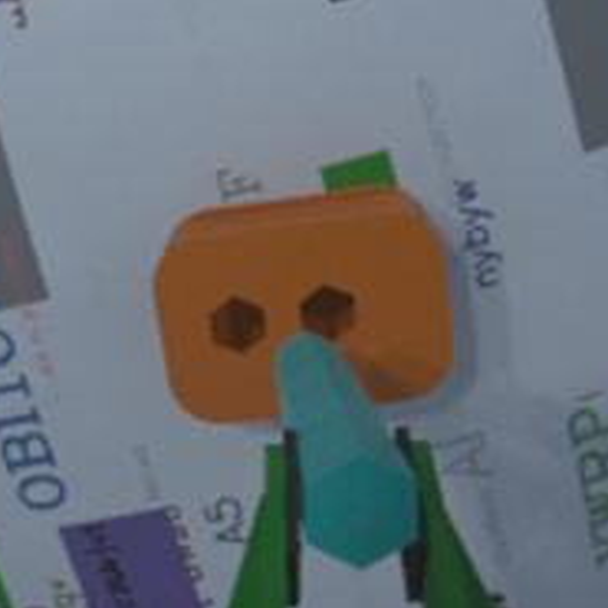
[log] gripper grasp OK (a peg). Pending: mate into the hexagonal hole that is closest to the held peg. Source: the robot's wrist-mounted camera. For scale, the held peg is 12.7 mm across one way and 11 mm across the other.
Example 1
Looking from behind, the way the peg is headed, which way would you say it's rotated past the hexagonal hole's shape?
Clockwise.
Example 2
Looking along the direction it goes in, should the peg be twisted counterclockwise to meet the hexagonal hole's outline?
Yes.
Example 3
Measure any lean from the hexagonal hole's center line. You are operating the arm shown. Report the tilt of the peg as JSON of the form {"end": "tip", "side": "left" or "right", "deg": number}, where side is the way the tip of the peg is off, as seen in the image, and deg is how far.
{"end": "tip", "side": "left", "deg": 4}
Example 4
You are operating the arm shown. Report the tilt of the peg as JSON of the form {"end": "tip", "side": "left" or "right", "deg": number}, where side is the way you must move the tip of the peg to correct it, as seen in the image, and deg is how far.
{"end": "tip", "side": "right", "deg": 4}
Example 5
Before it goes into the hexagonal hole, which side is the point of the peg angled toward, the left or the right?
It's angled toward the left.
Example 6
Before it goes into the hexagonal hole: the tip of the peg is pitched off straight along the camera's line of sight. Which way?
Away from the lens
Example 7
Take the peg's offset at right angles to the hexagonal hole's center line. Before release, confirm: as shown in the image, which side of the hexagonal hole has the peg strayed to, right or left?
Left
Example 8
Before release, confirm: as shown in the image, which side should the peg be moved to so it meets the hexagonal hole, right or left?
Right
